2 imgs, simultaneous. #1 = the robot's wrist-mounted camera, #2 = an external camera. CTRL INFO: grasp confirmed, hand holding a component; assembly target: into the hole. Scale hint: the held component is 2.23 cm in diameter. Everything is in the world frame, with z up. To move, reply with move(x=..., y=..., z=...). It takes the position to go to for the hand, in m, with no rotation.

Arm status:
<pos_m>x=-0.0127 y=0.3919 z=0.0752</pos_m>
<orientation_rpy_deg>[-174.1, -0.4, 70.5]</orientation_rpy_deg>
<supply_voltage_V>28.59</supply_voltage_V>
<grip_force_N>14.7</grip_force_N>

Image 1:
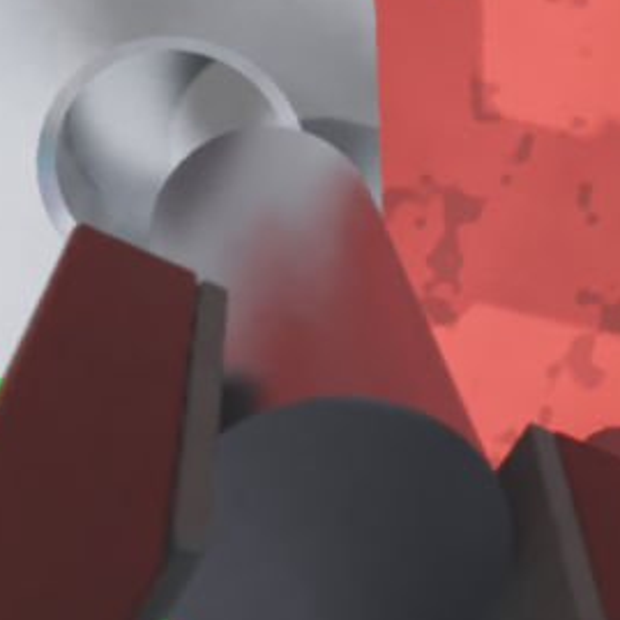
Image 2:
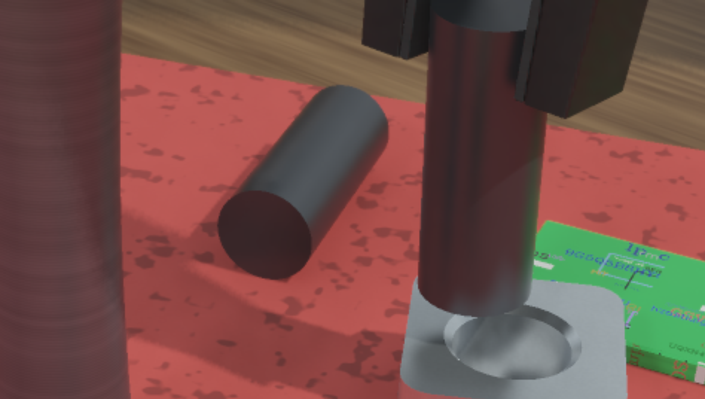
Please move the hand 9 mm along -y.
move(x=-0.0127, y=0.3829, z=0.0752)

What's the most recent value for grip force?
14.7 N
